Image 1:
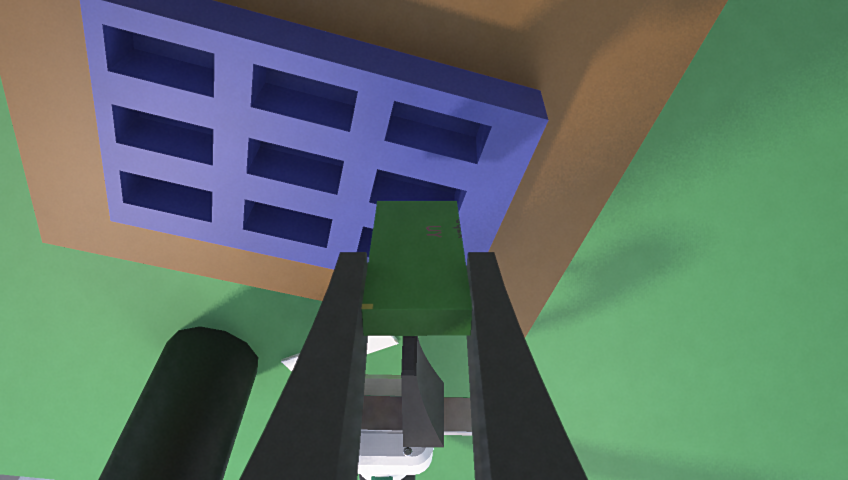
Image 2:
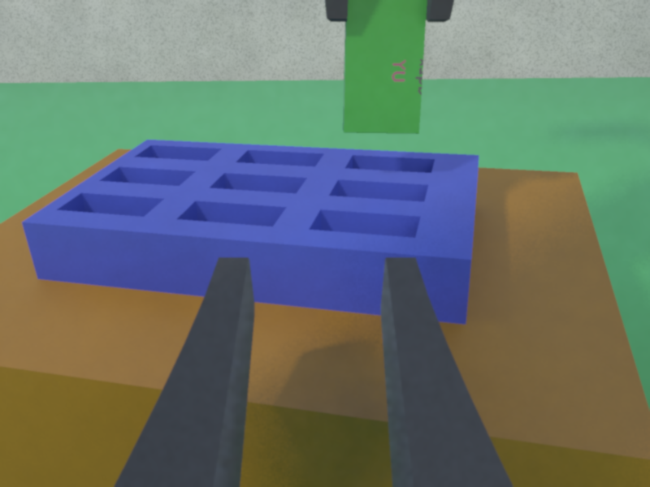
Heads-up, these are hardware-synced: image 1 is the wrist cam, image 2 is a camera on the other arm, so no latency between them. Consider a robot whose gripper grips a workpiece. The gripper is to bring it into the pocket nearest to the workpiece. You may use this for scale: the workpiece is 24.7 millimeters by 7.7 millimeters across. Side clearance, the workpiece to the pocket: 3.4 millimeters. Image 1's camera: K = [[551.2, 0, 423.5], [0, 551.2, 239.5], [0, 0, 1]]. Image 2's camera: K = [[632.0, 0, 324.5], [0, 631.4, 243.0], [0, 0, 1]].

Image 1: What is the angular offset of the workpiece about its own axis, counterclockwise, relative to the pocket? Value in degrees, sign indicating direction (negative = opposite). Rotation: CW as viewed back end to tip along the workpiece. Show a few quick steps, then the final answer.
Across its tip, its midline runs from (377, 212) to (456, 211)
Matched to the pocket, that would run from (378, 202) to (454, 220)
So it's rolled about 15° counterclockwise
Answer: +15
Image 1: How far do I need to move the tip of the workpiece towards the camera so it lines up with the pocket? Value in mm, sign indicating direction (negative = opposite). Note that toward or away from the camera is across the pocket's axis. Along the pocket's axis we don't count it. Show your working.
Image 1: tip at (417, 211), pocket at (417, 196)
Image 2: tip at (380, 131), pocket at (379, 190)
Let g be the gap along the axis, d the offset away from image 1's camera, and s the offset to the right in image 1
s ≈ 0.4 mm
In image 1 it looks 4.7 mm out along the axis: 0.59 g + 0.81 d = 4.7
In image 2 it looks 19.3 mm out along the axis: 0.92 g - 0.39 d + 0.01 s = 19.3
Solving: g = 17.9 mm, d = -7.2 mm
Answer: -7.2
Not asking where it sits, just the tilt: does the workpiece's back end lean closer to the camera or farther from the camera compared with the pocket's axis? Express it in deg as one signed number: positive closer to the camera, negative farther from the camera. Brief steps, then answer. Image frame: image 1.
If it were straight, the workpiece would be seen about 37° from end-on
It's seen about 27° from end-on
Its back end leans 37 - 27 = 10° closer to the camera, so its tip points farther from the camera
Answer: +10
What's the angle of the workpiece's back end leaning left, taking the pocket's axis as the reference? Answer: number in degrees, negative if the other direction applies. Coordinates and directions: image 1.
-2
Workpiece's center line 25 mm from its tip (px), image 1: (417, 253)
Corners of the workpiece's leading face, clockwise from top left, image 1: (377, 201), (456, 200), (456, 222), (378, 223)
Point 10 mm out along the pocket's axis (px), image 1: (415, 214)
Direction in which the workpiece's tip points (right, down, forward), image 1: [-0.01, -0.50, 0.87]
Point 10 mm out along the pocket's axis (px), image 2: (379, 161)
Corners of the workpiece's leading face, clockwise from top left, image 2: (342, 129), (415, 130), (419, 133), (343, 132)
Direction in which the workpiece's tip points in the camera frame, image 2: [-0.02, 0.96, 0.29]
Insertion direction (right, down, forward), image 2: [0.03, 0.89, 0.46]
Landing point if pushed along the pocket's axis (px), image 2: (379, 182)
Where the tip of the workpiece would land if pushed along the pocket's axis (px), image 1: (419, 179)
